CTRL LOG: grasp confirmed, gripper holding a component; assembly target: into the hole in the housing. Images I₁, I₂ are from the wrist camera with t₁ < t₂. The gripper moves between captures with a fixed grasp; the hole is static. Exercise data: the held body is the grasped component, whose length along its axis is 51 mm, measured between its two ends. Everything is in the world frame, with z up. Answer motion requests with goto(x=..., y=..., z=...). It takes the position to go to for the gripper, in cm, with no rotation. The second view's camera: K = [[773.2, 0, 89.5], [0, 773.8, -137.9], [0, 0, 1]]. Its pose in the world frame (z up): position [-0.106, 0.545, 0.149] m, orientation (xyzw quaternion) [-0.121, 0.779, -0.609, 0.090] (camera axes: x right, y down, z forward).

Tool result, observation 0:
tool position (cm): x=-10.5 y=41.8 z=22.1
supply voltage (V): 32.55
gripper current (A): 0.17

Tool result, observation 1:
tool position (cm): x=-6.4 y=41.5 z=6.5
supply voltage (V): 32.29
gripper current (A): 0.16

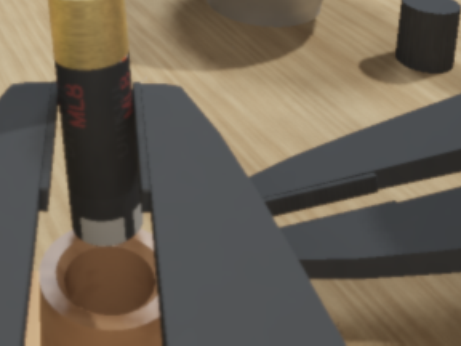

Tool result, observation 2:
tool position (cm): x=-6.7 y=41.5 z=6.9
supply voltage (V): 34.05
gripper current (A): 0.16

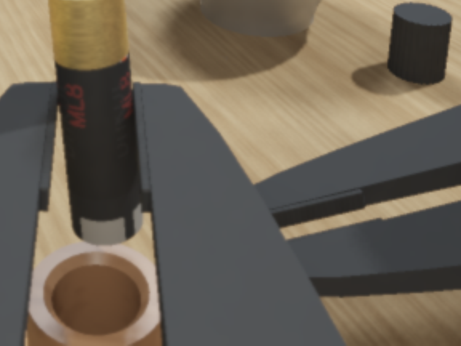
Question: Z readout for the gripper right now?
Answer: 6.9
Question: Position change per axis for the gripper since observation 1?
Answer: x=-0.3 y=0.0 z=0.4
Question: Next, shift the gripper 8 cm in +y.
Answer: goto(x=-6.7, y=49.5, z=6.9)
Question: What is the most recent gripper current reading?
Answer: 0.16 A
